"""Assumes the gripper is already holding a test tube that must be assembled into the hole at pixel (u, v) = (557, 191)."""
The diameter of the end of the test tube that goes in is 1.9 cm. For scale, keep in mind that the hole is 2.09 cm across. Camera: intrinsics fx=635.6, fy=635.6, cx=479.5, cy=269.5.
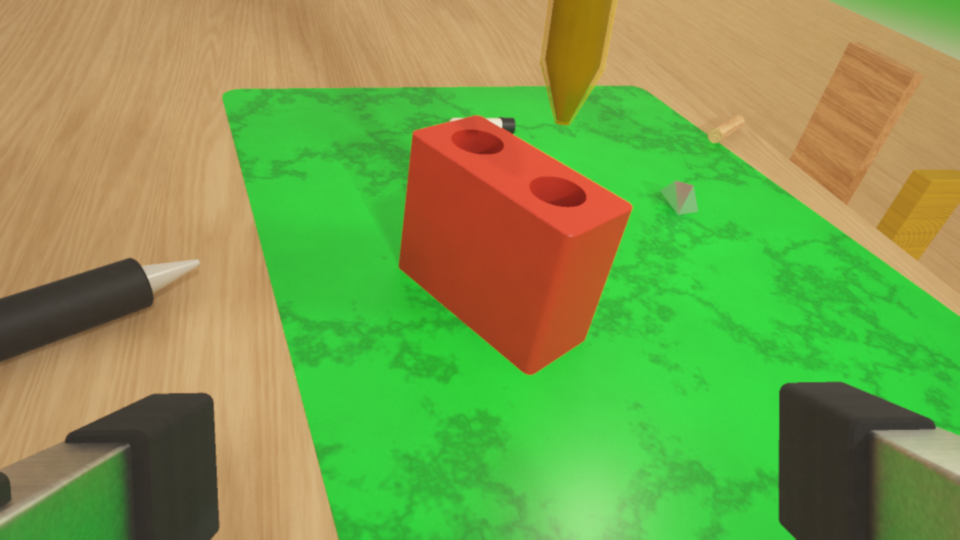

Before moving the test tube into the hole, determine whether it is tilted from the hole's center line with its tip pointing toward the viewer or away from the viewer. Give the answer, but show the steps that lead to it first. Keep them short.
If it were straight, the test tube would be seen about 67° from end-on
It's seen about 77° from end-on
Its rear end leans 77 - 67 = 10° away from the viewer, so its tip points toward the viewer
Answer: toward

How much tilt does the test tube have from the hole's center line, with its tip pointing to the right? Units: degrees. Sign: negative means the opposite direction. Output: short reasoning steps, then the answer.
Tip at (562, 123)
30 mm back along its center line: (579, 18)
If it were straight, that would be at (588, 23)
The difference has a component of 9.8 px to the left
At about 3.57 px/mm, that's 9.8 / 3.57 = 2.7 mm
Its rear end leans asin(2.7 / 30) = 5° that way, so its tip points to the right
Answer: 5

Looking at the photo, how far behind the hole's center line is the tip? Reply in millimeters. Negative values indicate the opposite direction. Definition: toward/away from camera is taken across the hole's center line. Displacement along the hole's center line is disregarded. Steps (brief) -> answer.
Tip at (562, 123), hole at (557, 191)
Gap along the axis ≈ 31.5 mm
Pushed straight in, it lands at (540, 209)
Its miss has a component of 22.3 px toward the viewer
Scale that way ≈ 1.43 px/mm
Offset = 22.3 / 1.43 = 15.6 mm
Answer: -15.6

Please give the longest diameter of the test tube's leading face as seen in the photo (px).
16 px

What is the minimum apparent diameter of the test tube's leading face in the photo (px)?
4 px

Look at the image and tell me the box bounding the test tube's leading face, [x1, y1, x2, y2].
[554, 121, 570, 125]

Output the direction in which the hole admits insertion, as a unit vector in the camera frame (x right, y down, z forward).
[-0.16, 0.78, 0.60]

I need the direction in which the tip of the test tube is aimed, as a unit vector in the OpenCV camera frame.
[-0.10, 0.88, 0.46]

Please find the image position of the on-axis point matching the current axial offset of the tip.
(580, 108)
